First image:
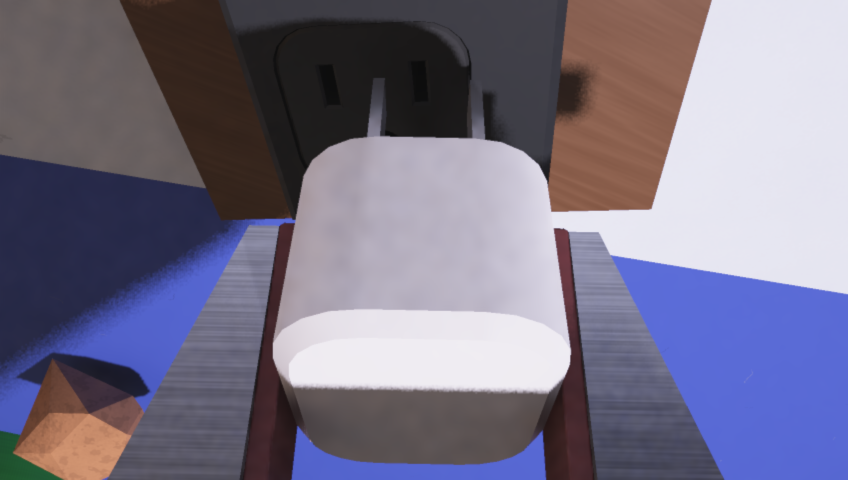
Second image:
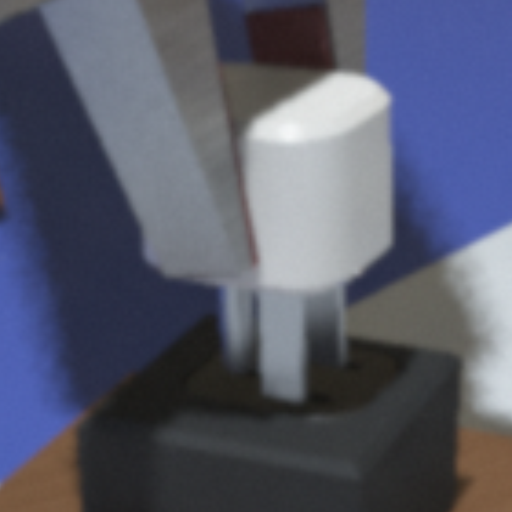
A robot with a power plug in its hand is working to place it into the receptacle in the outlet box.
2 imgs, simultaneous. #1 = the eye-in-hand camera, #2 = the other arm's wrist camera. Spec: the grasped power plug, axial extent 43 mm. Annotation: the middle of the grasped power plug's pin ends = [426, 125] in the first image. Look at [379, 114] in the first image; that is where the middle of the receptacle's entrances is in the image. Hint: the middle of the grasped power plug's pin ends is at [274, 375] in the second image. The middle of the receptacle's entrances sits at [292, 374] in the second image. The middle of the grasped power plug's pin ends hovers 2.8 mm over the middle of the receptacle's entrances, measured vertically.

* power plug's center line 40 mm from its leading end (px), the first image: [420, 384]
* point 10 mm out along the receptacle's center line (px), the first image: [373, 161]
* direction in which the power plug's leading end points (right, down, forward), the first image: [0.02, -0.78, 0.62]
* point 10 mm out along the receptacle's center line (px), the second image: [292, 313]
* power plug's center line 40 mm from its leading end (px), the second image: [262, 114]
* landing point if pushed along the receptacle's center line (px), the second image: [274, 392]
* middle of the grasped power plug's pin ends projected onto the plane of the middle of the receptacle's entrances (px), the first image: [427, 112]
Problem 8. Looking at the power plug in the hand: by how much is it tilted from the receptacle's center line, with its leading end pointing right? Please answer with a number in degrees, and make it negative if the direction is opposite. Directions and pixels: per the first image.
-1
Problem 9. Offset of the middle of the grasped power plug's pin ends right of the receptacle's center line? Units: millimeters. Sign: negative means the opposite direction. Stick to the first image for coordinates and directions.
6.9
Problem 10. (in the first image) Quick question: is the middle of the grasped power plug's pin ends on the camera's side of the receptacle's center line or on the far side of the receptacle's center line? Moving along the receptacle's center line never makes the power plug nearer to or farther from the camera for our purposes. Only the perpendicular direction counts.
camera's side
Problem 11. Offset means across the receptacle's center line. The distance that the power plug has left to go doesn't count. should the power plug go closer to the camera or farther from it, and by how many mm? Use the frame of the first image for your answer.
farther from the camera, 1.2 mm
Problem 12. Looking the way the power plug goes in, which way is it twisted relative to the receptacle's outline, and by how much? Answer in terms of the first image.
Clockwise, 5°
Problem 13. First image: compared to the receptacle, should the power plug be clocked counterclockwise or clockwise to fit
counterclockwise
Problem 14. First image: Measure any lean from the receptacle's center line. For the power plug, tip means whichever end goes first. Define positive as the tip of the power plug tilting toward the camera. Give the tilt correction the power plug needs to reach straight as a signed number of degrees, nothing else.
-2
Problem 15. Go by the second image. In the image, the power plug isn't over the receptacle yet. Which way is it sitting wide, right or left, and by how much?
Left, 2.7 mm
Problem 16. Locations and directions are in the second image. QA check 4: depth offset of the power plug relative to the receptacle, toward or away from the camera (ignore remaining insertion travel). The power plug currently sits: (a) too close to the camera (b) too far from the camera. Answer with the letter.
a
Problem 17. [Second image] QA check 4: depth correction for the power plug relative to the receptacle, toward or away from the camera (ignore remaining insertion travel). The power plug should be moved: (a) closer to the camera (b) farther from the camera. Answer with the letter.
b
